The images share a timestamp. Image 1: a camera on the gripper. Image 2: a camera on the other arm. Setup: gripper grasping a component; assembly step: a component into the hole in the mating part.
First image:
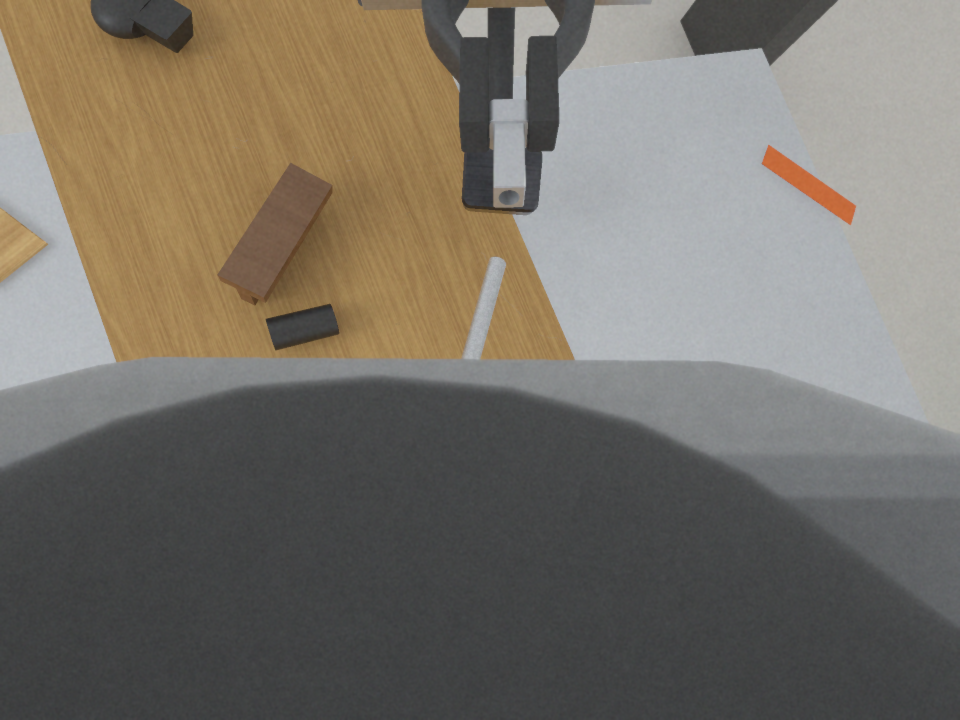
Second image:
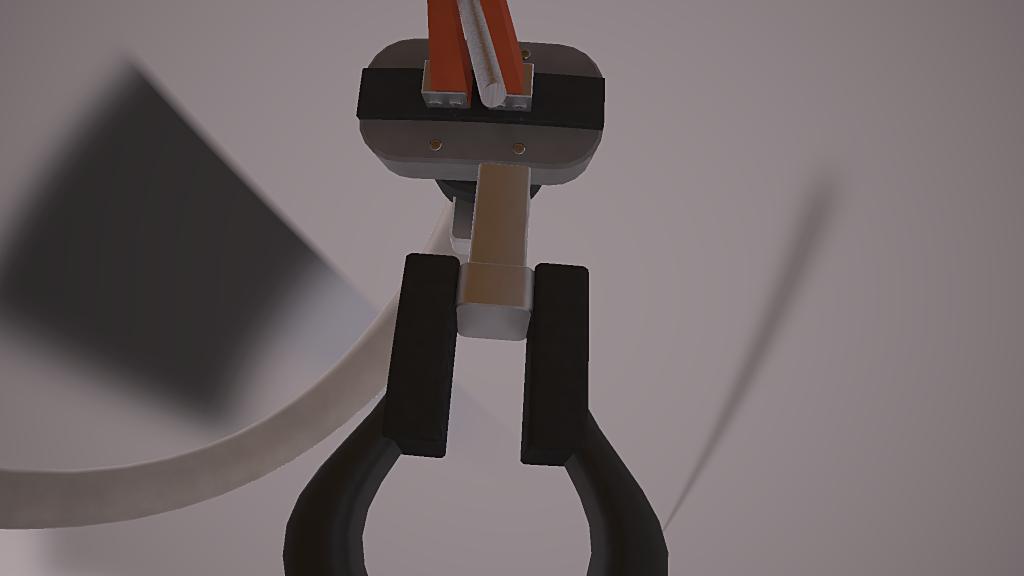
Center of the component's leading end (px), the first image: x=497, y=262
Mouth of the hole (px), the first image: x=509, y=197
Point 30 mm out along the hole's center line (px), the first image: x=509, y=285
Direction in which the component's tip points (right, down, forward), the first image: [0.26, -0.94, 0.21]
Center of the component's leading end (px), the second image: x=493, y=95
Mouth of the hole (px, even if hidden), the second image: x=503, y=182
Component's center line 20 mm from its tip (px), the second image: x=478, y=39
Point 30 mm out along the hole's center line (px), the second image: x=512, y=80
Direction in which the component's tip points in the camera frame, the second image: [0.20, 0.88, -0.42]
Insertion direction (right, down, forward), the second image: [-0.06, 0.90, -0.44]
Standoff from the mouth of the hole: 20 mm
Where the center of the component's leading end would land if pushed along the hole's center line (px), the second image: x=485, y=168
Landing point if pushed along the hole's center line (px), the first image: x=497, y=204
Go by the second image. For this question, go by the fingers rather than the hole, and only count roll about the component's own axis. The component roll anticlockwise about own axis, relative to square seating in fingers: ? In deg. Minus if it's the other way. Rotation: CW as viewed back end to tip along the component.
4
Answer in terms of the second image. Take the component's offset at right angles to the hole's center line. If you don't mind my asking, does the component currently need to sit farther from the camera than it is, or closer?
farther
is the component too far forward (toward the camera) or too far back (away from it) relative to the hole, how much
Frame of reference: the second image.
too far forward, 4 mm
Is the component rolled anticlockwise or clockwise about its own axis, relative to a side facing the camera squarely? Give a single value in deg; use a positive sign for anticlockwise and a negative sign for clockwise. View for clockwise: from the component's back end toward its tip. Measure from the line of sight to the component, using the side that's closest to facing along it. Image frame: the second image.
14
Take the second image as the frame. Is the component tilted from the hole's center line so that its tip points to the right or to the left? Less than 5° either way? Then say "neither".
Right
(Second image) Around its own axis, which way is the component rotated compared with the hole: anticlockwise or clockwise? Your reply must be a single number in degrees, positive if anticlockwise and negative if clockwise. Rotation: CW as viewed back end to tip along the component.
2
